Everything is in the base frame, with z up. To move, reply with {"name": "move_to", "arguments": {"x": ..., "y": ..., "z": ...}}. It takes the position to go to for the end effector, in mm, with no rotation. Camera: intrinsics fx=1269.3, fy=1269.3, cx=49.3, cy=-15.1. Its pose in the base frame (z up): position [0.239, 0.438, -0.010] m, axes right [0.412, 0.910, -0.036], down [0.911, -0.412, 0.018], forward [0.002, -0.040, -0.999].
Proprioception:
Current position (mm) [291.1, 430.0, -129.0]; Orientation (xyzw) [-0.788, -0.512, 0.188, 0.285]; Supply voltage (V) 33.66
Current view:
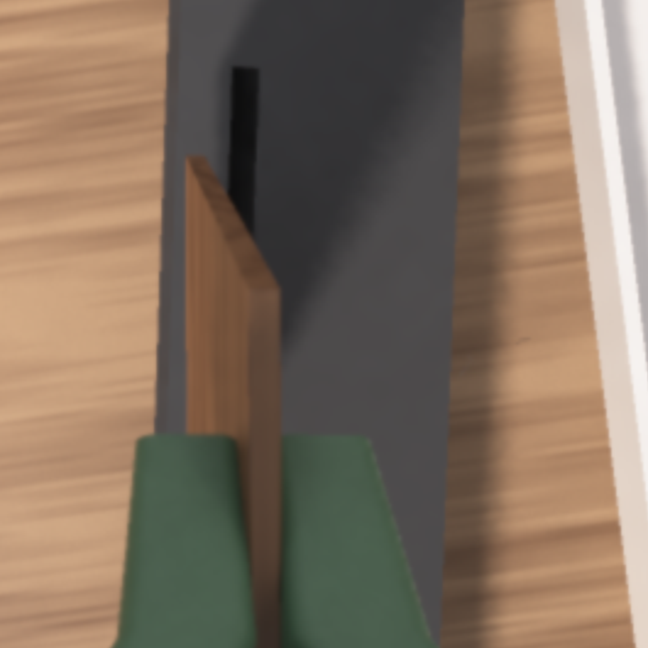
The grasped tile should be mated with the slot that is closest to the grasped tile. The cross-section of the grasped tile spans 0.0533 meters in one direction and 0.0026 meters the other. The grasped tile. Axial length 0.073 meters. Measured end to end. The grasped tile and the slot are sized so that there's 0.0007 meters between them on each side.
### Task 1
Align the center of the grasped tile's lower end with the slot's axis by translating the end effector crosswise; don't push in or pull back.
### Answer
{"name": "move_to", "arguments": {"x": 284.3, "y": 440.9, "z": -129.0}}
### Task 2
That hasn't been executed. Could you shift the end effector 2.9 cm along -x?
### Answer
{"name": "move_to", "arguments": {"x": 262.1, "y": 430.0, "z": -129.0}}
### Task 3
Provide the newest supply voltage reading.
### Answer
33.66 V
